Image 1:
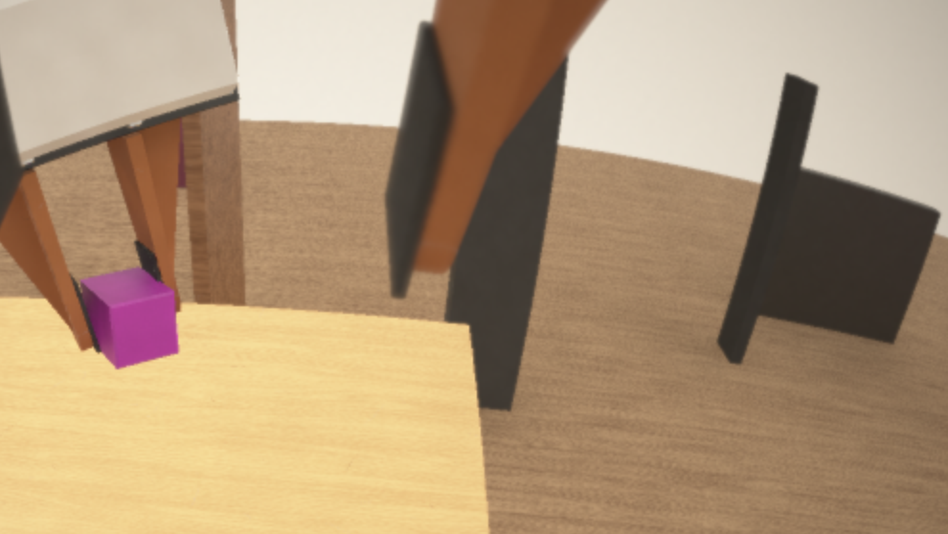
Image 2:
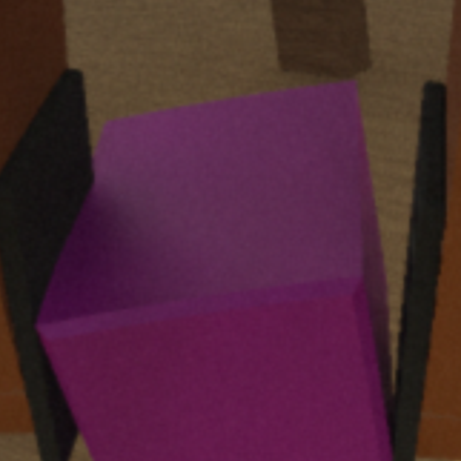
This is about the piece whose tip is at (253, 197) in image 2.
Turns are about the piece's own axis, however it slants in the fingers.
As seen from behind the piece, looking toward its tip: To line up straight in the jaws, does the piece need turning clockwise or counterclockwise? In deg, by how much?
clockwise, 11 degrees

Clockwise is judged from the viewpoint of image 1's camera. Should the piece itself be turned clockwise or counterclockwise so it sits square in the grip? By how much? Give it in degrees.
counterclockwise, 11 degrees

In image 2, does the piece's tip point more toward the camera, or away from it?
away

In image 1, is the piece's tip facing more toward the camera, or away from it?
toward
